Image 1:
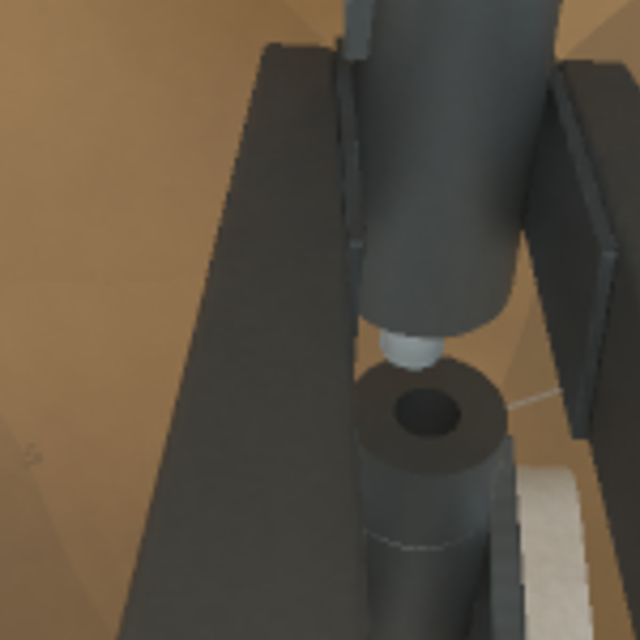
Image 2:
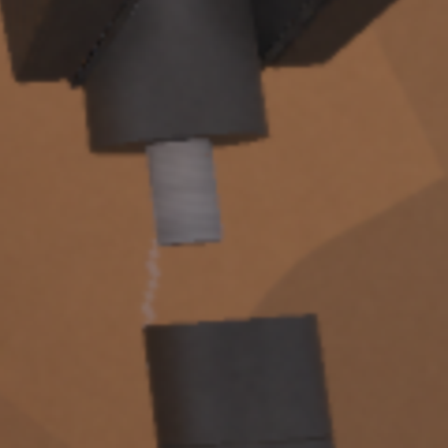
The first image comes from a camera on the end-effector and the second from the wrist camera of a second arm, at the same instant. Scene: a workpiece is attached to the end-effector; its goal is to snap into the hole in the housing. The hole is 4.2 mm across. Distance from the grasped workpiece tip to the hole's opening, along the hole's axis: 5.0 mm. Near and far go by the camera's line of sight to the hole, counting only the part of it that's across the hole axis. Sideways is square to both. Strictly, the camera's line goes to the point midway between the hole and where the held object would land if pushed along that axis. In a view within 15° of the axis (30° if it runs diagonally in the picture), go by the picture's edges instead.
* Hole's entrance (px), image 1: x=427, y=412
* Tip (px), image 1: x=411, y=346
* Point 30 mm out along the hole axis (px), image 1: x=480, y=29
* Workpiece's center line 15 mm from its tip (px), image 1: x=437, y=161
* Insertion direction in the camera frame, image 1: [-0.06, 0.67, 0.74]
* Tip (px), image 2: x=190, y=243
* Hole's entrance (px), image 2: x=228, y=319
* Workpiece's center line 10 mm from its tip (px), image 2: x=171, y=88
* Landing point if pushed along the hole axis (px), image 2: x=200, y=321
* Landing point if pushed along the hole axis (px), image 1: x=404, y=399

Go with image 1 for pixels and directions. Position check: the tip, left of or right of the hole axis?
Left

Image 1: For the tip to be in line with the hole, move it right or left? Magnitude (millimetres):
2 mm right

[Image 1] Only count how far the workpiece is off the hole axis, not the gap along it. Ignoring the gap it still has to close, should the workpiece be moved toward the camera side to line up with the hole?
Yes

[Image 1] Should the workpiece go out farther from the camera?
No
